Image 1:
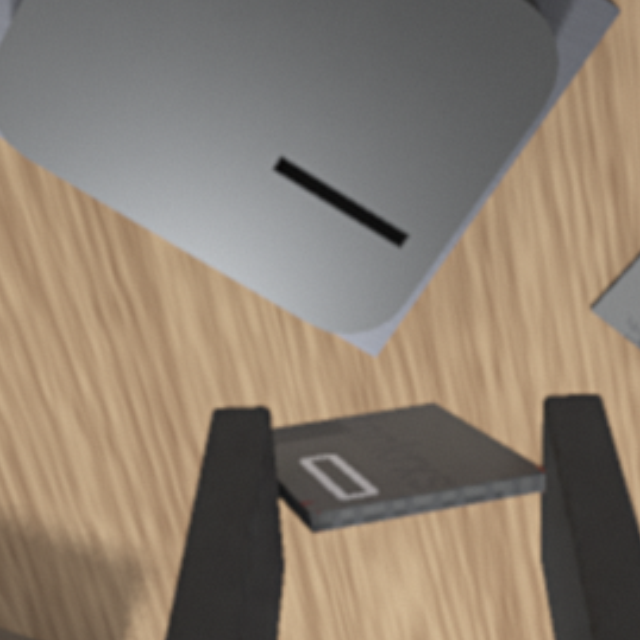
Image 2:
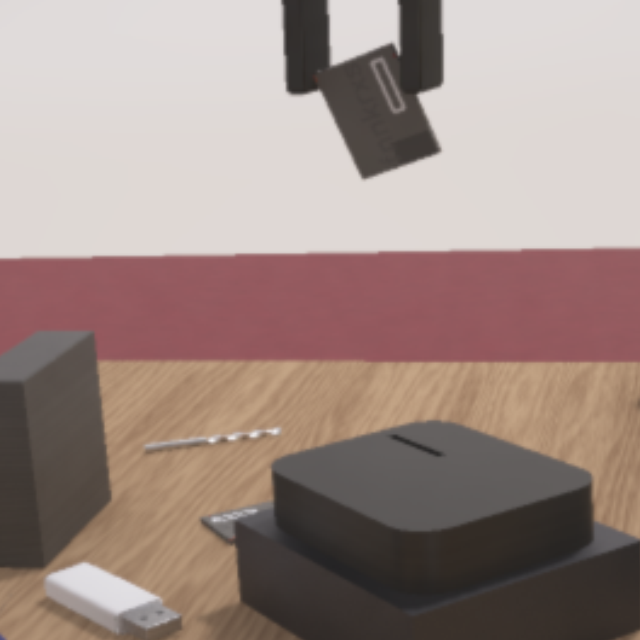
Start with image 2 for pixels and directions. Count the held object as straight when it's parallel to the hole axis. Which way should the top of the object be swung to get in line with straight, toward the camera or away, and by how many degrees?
Away from the camera, 5.6°

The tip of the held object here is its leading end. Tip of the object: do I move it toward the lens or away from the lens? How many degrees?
Toward the lens, 5.6°

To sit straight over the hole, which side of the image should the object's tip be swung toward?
Left
